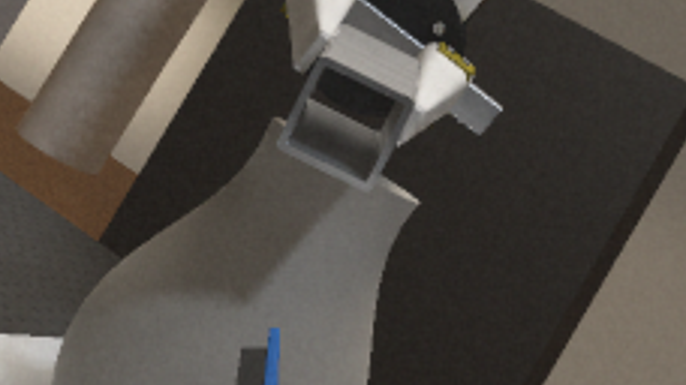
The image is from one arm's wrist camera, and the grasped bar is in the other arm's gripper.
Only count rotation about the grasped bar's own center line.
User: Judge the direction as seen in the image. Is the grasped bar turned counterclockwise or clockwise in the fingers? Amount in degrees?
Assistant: Counterclockwise, 12 deg
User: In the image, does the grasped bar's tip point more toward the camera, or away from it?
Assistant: Toward
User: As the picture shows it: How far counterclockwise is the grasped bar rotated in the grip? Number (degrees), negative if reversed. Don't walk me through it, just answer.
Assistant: 12
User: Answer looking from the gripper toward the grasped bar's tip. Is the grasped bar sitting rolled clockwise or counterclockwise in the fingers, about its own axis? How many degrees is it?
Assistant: Clockwise, 12 deg
